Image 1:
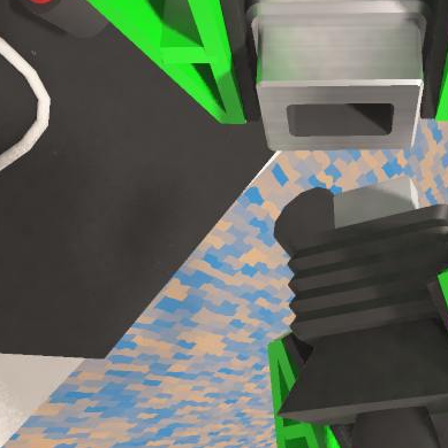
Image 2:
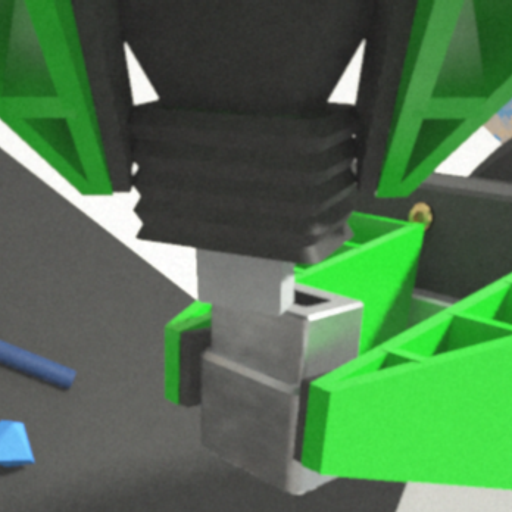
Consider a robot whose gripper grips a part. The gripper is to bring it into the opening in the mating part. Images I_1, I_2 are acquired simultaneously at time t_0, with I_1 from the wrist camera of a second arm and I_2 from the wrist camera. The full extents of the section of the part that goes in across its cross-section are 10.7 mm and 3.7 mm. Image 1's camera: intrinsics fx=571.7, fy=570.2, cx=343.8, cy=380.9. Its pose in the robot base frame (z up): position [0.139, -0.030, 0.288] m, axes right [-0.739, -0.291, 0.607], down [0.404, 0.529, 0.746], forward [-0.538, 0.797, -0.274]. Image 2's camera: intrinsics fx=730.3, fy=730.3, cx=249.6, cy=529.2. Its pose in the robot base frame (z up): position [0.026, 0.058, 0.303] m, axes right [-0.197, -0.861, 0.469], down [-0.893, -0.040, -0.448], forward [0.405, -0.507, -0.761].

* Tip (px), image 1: (375, 191)
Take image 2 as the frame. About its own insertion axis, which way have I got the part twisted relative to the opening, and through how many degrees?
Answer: Counterclockwise, through 22 degrees.
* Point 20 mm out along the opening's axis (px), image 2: (294, 118)
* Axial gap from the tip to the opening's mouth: 1.6 mm
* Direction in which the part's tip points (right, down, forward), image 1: [-0.05, -0.98, 0.21]
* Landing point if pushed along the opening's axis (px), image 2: (244, 318)
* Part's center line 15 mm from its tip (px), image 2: (244, 162)
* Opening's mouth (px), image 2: (285, 293)
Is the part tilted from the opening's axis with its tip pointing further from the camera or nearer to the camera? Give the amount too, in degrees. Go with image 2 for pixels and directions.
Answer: Further, 4°
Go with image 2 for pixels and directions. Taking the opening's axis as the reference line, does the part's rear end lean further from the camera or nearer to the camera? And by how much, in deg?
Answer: Nearer, 4°
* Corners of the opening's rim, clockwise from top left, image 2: (239, 287), (267, 281), (333, 300), (305, 307)
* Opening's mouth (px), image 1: (340, 120)
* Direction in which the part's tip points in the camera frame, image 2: [0.00, 0.80, 0.60]
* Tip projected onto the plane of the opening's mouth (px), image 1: (374, 180)
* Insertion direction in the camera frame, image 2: [-0.03, 0.84, 0.54]
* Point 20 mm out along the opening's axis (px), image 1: (342, 277)
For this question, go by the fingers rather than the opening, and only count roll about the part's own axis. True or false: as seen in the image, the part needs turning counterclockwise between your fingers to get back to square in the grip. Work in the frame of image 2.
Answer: True
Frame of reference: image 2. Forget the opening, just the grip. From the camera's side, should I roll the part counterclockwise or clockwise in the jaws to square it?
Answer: counterclockwise
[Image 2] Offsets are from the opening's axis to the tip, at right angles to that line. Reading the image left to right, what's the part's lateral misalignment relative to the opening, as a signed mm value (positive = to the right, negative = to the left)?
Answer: -5.0 mm
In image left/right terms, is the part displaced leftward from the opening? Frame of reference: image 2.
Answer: Yes
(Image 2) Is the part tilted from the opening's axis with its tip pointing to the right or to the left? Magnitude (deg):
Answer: Right, 1°
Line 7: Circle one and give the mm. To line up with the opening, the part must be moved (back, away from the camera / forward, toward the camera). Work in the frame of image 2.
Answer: Back, away from the camera, 11.3 mm
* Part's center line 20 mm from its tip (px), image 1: (385, 333)
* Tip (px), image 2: (244, 304)
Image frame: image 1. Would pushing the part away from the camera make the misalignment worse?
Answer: Yes
